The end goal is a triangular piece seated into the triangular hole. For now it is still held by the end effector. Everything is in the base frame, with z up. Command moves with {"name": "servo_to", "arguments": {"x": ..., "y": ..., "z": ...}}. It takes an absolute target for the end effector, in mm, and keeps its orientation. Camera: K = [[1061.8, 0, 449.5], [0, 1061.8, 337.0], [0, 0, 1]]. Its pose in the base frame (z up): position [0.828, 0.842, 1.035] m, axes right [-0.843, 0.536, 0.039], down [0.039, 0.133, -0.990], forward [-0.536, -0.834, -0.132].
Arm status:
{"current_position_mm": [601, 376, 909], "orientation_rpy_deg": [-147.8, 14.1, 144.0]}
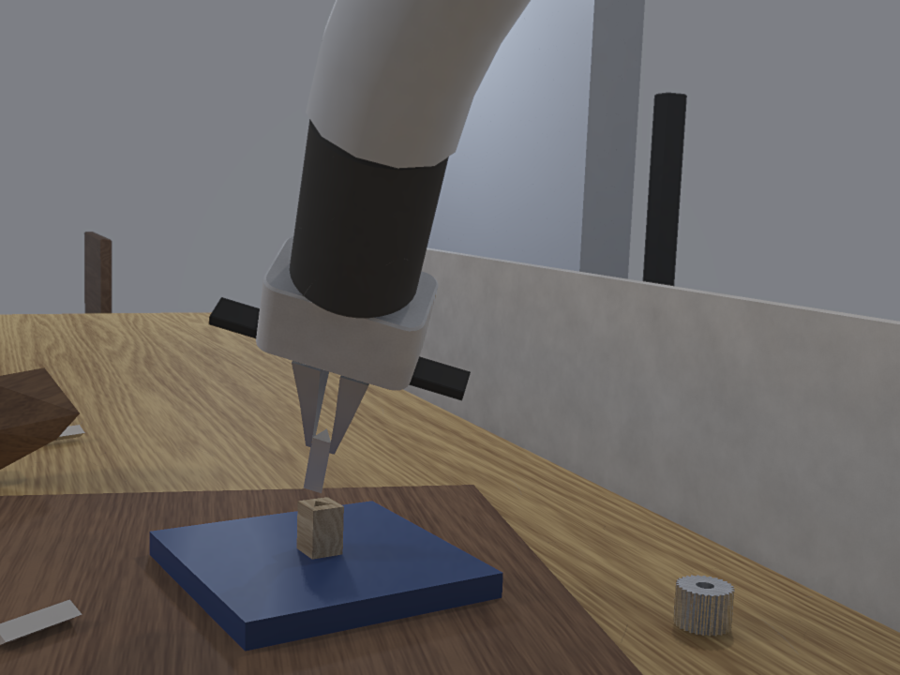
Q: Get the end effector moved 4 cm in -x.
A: {"name": "servo_to", "arguments": {"x": 561, "y": 376, "z": 909}}

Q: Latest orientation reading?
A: [-147.8, 14.1, 144.0]
